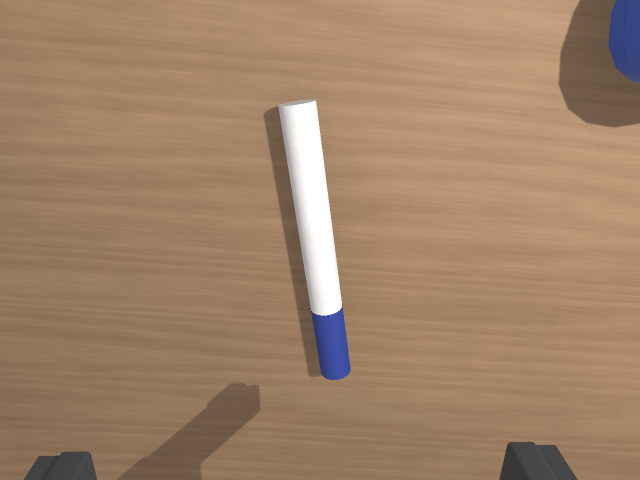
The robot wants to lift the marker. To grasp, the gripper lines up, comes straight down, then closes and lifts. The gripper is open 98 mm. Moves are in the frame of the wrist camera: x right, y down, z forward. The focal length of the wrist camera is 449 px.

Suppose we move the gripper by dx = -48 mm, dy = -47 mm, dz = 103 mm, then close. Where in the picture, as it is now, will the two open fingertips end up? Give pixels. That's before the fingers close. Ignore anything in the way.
(103, 260) and (312, 259)

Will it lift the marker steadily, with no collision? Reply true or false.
false

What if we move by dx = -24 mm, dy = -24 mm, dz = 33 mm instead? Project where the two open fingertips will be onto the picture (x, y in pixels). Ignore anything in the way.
(74, 343) and (385, 339)

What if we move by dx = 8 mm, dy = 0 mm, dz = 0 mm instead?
(130, 475) and (533, 465)
